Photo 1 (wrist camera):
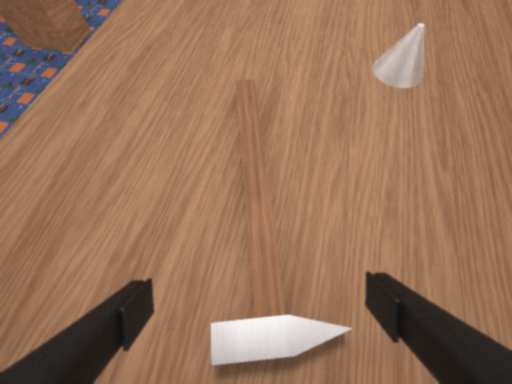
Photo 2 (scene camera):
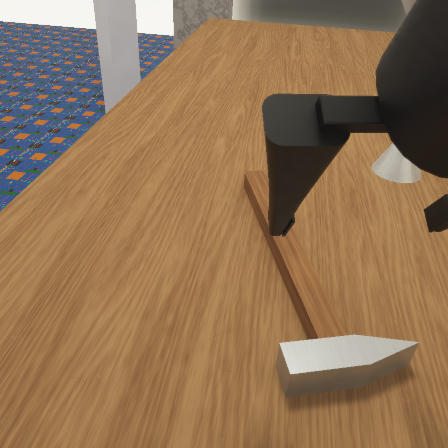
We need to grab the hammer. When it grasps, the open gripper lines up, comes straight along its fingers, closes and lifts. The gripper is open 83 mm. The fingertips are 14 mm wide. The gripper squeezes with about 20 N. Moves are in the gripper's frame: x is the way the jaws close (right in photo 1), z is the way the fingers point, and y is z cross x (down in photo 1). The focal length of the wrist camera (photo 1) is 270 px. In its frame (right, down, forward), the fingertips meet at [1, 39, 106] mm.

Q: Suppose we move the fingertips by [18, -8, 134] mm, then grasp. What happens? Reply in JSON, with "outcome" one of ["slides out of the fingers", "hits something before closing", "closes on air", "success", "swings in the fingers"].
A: {"outcome": "swings in the fingers"}

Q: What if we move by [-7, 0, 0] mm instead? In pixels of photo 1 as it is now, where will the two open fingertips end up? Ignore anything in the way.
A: [135, 295] and [347, 289]

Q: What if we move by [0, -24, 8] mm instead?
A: [156, 229] and [358, 223]

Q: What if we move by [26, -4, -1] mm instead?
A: [218, 283] and [432, 276]

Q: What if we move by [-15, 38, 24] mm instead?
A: [147, 344] and [315, 339]

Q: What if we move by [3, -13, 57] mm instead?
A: [192, 227] and [331, 223]

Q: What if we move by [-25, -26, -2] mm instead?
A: [79, 233] and [300, 227]

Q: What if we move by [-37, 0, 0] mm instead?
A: [58, 297] and [270, 291]
